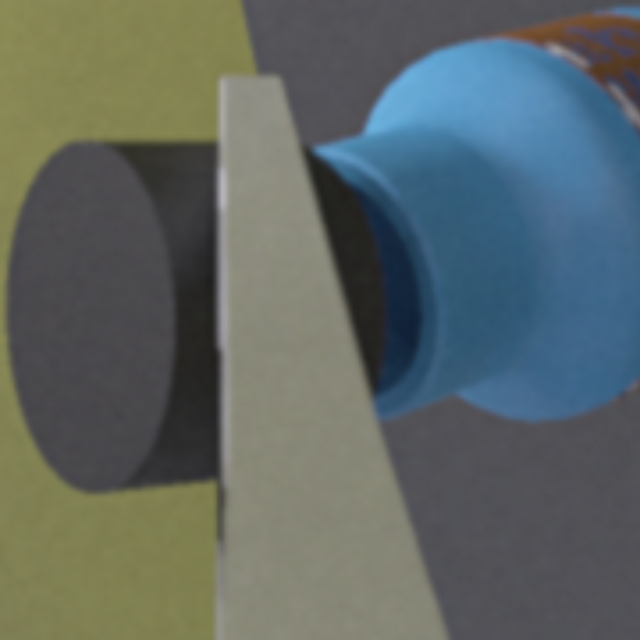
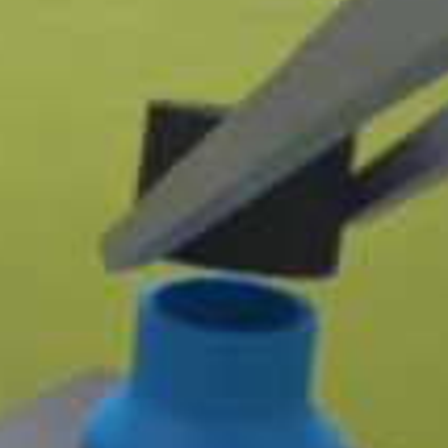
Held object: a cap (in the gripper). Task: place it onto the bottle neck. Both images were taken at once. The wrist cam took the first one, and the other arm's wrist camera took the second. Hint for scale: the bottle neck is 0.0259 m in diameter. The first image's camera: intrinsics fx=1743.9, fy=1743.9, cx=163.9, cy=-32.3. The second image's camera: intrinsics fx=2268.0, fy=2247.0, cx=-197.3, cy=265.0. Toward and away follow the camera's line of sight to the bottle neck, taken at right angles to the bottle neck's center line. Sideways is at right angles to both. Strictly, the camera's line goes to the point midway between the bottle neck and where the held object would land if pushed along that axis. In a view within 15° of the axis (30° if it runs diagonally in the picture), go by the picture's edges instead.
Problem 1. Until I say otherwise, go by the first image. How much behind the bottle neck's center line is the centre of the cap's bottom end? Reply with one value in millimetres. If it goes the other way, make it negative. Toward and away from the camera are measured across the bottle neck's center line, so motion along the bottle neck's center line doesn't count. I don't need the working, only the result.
0.0

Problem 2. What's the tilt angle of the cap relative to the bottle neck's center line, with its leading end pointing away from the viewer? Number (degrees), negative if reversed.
-2

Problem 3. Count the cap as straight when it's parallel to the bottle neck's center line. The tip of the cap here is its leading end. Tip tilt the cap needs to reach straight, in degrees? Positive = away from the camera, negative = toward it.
+2°

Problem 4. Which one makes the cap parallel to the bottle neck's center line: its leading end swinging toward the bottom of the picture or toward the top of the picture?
up
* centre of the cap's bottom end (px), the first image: (286, 304)
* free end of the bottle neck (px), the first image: (339, 285)
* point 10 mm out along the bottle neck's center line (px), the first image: (259, 312)
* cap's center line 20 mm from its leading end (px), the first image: (95, 313)
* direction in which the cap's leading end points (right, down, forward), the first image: [0.85, 0.06, 0.52]
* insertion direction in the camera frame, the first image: [0.78, -0.13, 0.61]
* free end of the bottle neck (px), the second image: (227, 303)
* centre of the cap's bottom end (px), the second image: (231, 260)
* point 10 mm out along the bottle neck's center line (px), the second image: (234, 238)
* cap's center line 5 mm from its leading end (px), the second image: (236, 226)
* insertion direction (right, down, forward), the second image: [-0.03, 0.94, 0.35]
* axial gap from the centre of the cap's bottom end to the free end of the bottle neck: 6.7 mm
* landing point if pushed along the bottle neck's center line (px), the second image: (227, 303)
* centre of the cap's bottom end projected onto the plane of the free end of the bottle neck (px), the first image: (339, 286)

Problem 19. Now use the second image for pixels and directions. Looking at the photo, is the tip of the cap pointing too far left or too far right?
It's pointing too far left.

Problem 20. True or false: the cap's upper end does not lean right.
false

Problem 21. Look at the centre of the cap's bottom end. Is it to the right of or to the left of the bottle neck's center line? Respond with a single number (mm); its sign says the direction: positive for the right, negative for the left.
-0.1
